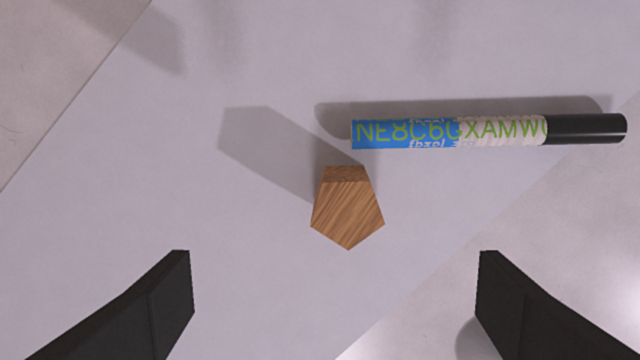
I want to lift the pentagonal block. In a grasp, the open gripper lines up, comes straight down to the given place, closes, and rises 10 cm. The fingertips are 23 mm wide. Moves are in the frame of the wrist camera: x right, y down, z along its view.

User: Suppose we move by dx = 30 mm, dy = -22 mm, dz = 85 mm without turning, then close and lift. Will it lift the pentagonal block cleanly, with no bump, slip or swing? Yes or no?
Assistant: Yes

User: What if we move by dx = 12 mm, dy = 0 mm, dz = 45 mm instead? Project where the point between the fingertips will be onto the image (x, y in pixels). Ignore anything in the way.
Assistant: (357, 256)

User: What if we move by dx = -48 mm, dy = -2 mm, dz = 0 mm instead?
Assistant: (190, 276)

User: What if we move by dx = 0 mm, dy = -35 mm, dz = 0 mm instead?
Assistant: (333, 177)

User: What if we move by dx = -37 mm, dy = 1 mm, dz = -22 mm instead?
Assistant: (205, 305)
